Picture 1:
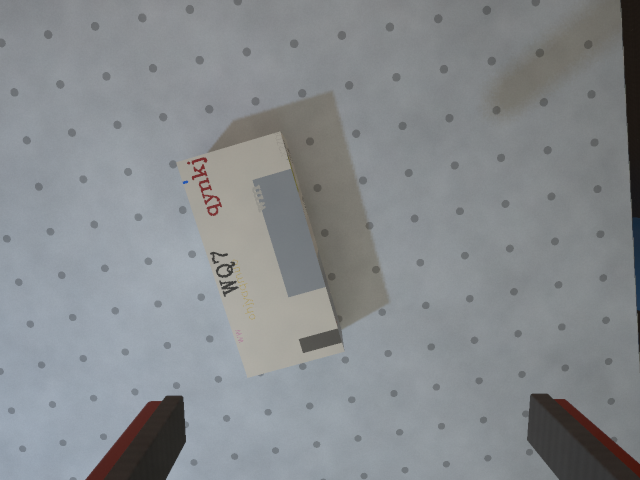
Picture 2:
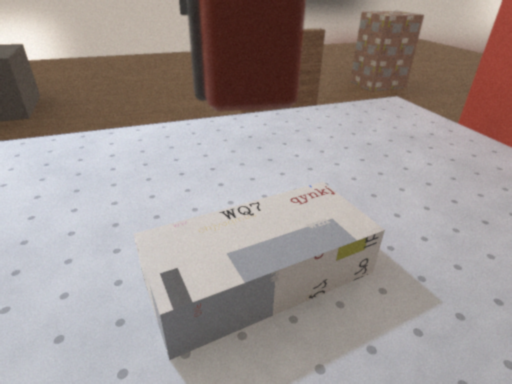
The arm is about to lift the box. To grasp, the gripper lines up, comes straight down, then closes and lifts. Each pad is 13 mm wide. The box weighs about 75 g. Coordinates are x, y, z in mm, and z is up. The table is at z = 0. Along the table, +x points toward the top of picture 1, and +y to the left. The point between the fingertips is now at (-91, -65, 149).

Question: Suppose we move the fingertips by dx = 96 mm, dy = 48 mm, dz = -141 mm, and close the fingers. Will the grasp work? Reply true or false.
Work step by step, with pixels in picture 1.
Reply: Open fingertips: (180, 145) and (344, 144)
Their height above the table: 8 mm
Way in: clear.
The fingers overlap it by 28 mm from their tips.
They only catch its edge, so the first finger pushes it aside.
Answer: false
